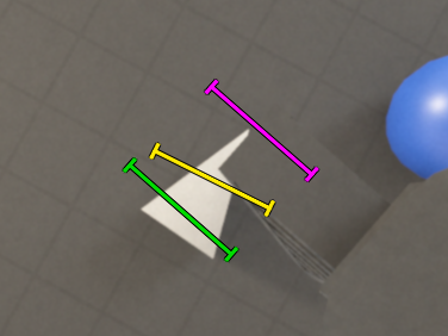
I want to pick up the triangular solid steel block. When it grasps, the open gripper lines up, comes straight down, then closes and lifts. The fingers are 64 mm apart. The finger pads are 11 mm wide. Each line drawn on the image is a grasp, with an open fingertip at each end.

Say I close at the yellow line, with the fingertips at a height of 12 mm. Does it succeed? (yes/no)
yes
